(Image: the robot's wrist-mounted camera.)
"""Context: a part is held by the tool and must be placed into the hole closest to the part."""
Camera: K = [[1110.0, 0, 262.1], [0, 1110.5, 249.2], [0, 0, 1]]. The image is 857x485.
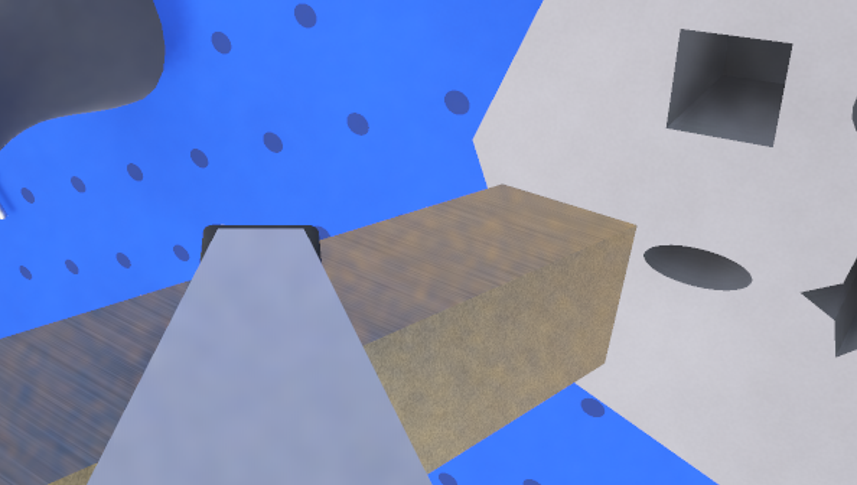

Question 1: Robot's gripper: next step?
Tilt the part's rear end 6° right and 9° toward the bottom of the picture, pivoting on its leading end. Twist it 2° counterclockwise, as seen from its rear end. Move the part 2 mm toward the top of the picture. Then guide it straight in.
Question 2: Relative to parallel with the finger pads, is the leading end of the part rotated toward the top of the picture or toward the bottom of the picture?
Down
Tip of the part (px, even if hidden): x=555, y=271
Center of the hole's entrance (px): x=726, y=87
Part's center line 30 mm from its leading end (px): x=435, y=325
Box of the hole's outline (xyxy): [666, 28, 792, 147]
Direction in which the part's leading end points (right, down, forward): [0.66, -0.20, 0.73]
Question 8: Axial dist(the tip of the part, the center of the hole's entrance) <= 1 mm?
No
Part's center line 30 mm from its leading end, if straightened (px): x=455, y=371
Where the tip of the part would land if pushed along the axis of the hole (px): x=726, y=98
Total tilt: 11°
